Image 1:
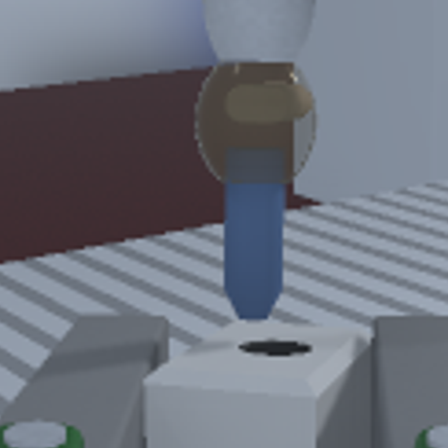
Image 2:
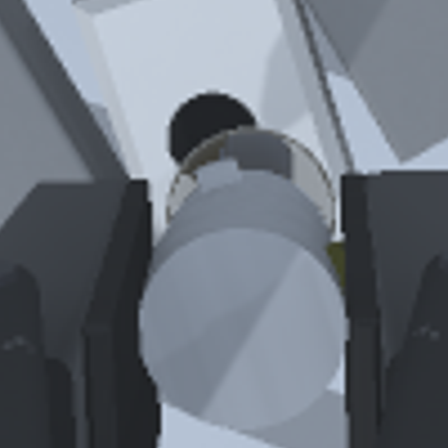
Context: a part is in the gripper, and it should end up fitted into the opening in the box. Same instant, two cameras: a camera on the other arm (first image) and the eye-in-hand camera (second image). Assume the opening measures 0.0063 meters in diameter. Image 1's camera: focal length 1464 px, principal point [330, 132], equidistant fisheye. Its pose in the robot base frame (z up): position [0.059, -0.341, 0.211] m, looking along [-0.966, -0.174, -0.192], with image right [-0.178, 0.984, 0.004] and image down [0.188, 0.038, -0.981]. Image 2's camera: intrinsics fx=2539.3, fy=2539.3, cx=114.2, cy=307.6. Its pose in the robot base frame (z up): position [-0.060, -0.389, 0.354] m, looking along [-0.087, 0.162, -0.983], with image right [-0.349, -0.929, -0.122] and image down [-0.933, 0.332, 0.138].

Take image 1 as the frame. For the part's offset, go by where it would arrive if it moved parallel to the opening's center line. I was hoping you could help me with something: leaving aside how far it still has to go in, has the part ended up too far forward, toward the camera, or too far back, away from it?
back
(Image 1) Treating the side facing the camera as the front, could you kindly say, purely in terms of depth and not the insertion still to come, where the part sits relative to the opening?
Behind it
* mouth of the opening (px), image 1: [275, 347]
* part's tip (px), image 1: [252, 318]
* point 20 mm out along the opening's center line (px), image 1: [279, 133]
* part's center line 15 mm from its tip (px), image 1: [255, 159]
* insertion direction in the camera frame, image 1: [-0.02, 1.00, 0.06]
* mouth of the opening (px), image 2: [213, 138]
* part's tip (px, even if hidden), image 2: [256, 156]
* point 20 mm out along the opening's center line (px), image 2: [203, 197]
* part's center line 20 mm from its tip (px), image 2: [251, 218]
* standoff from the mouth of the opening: 2 mm
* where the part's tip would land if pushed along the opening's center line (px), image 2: [256, 150]
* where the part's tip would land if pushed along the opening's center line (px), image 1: [252, 342]
